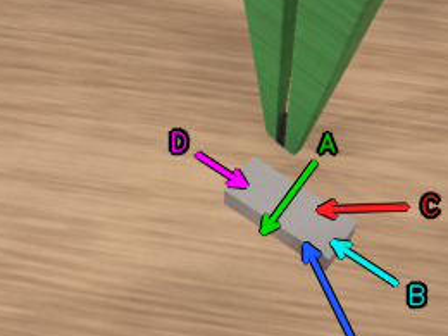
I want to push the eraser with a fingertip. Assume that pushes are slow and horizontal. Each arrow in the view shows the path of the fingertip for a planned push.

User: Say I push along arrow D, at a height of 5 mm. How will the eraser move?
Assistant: It slides along with almost no turn.

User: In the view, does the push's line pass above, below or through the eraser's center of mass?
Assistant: Through it

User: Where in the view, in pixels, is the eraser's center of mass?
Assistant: [288, 212]

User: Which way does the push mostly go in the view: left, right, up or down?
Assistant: right

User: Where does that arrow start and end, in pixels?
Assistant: From [198, 154] to [244, 184]
